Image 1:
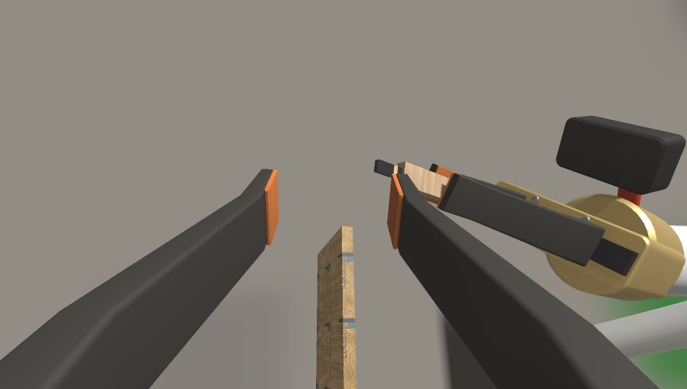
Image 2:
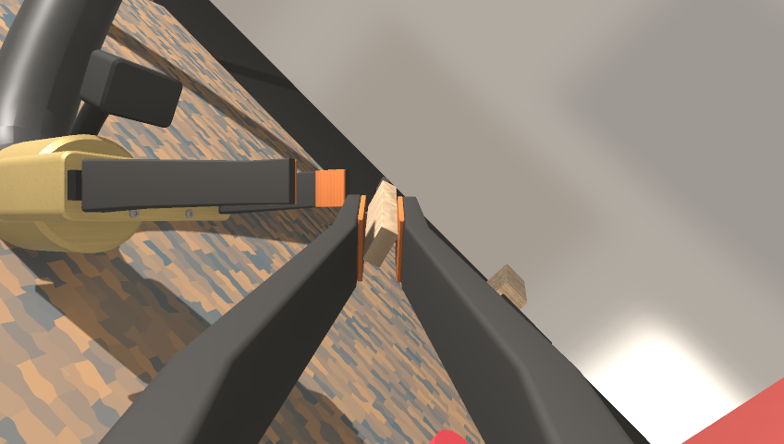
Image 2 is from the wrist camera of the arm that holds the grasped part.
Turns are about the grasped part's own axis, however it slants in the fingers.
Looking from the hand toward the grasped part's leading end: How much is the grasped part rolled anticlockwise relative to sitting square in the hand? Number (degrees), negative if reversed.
-26
